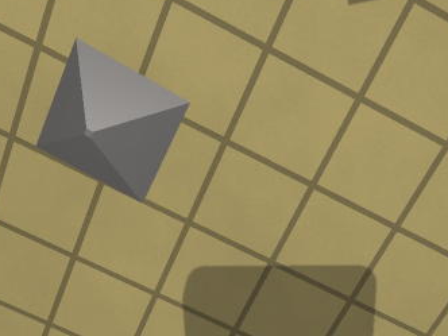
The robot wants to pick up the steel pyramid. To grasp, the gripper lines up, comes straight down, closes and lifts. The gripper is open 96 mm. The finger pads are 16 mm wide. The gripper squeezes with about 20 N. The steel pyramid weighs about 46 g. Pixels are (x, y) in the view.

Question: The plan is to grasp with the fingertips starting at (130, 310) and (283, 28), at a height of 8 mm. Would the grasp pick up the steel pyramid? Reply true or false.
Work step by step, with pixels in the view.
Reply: Way in: clear.
Between the pads: nothing. They close 15 mm to the side of it.
Answer: false
